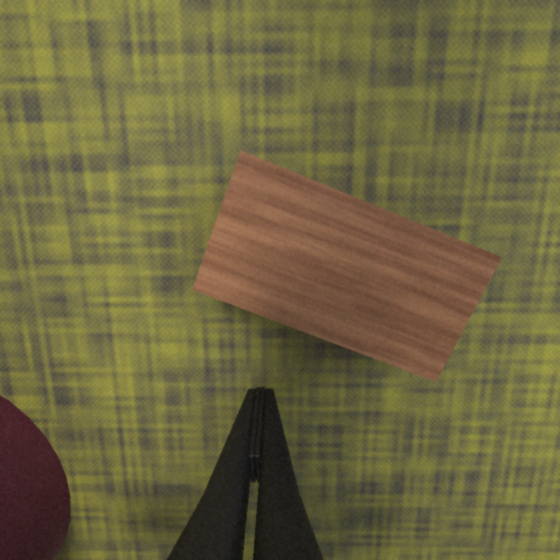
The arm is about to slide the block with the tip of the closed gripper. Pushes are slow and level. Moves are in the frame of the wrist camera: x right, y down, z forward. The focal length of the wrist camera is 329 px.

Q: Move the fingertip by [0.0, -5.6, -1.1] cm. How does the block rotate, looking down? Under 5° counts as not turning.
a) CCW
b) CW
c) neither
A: b

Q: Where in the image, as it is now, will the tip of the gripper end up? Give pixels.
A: [260, 241]

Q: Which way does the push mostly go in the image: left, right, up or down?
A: up

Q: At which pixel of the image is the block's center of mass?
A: [335, 265]

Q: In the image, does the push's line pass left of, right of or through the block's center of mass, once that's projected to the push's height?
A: Left of it
